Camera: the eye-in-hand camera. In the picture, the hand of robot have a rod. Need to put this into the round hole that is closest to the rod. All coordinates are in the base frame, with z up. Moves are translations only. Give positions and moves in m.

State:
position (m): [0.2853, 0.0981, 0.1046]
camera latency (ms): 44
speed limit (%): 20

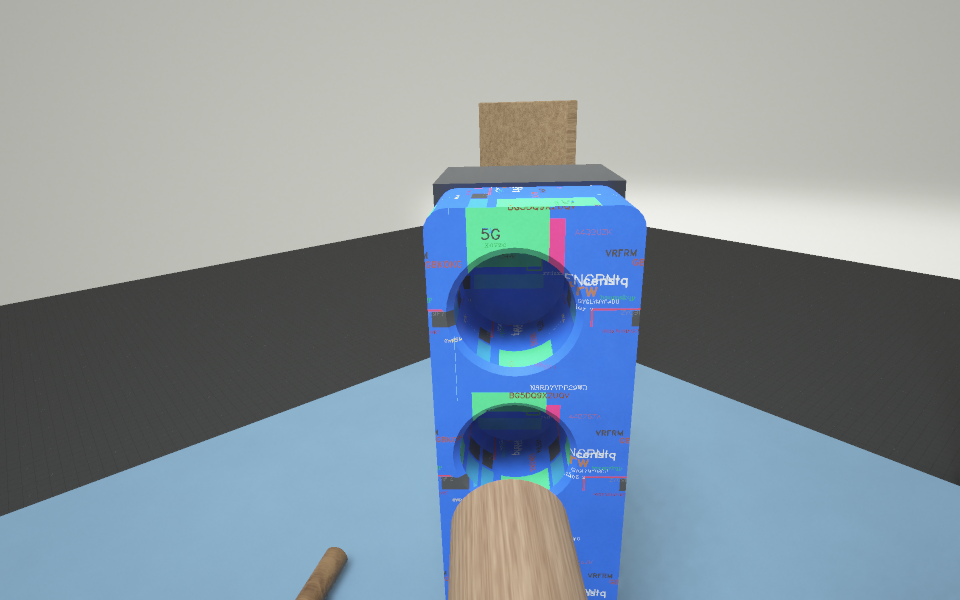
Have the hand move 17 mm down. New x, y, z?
[0.2853, 0.0981, 0.0876]
